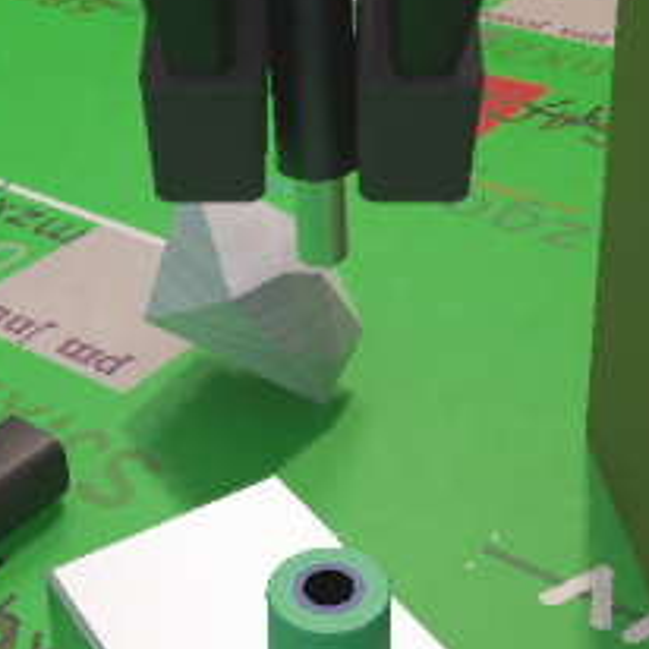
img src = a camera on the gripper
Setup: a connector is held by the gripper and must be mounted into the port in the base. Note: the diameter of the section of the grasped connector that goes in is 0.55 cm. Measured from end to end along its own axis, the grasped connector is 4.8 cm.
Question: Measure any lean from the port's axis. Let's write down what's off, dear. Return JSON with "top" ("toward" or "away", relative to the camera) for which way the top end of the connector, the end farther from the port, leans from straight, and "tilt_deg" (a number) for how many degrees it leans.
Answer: {"top": "away", "tilt_deg": 4}

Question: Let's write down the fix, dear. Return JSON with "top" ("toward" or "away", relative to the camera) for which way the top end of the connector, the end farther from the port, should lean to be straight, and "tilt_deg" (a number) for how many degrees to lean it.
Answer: {"top": "toward", "tilt_deg": 4}

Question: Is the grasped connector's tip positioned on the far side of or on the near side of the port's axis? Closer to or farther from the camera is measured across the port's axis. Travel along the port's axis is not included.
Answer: Far side

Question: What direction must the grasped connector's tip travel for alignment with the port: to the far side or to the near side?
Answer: Near side

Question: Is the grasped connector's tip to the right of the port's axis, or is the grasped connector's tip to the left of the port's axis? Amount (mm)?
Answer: Left, 0.1 mm
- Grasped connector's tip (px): [323, 261]
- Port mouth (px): [328, 587]
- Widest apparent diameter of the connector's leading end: 36 px
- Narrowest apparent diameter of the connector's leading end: 16 px
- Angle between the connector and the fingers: 31 degrees
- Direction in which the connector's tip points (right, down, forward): [0.05, 0.95, 0.32]
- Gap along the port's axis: 41.3 mm
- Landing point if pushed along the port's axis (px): [327, 569]
